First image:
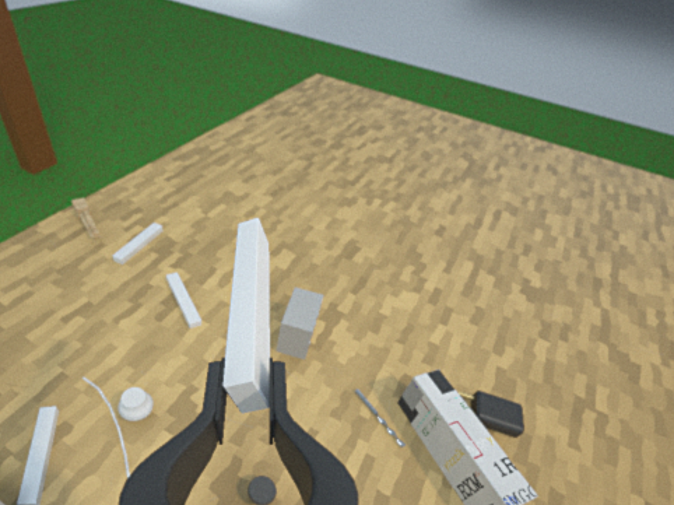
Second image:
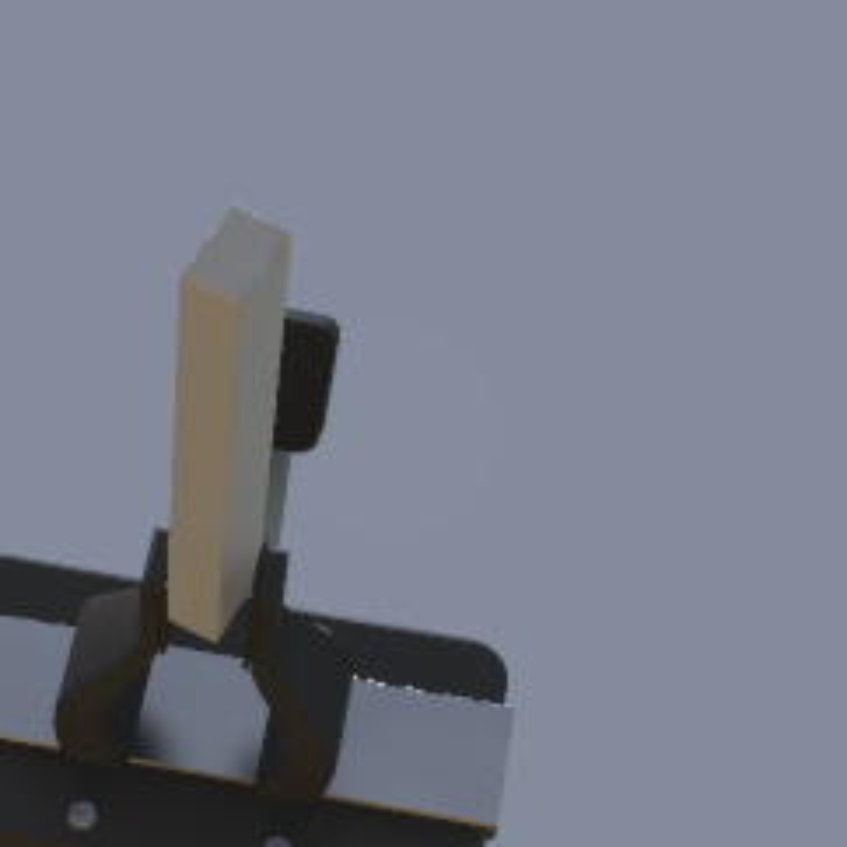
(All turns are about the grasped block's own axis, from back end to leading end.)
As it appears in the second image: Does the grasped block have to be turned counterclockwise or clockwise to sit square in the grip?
counterclockwise
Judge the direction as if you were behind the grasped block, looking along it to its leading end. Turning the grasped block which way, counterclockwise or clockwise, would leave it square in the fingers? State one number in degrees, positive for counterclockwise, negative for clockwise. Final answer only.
-19
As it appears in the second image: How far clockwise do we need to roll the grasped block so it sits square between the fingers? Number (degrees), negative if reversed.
-19
